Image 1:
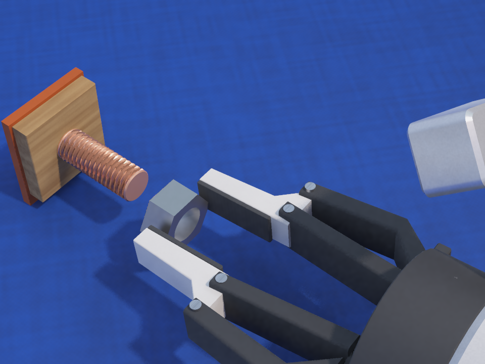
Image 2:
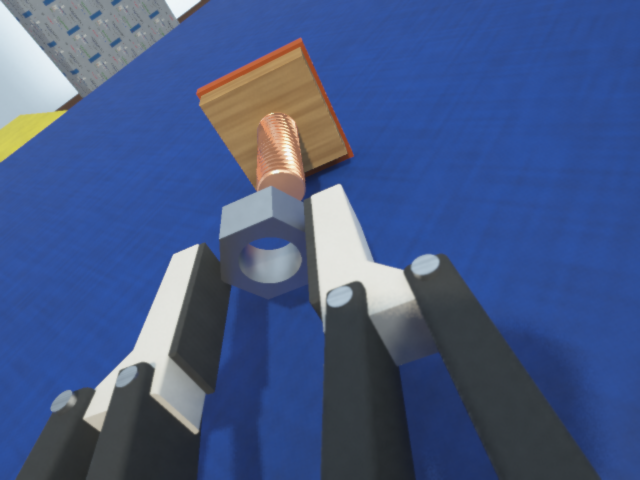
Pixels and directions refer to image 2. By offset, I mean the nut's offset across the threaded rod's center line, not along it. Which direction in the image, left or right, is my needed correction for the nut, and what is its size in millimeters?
Right, 4 mm
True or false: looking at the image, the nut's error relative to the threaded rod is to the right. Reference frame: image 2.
False
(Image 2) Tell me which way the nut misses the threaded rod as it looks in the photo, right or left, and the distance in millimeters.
Left, 4 millimeters
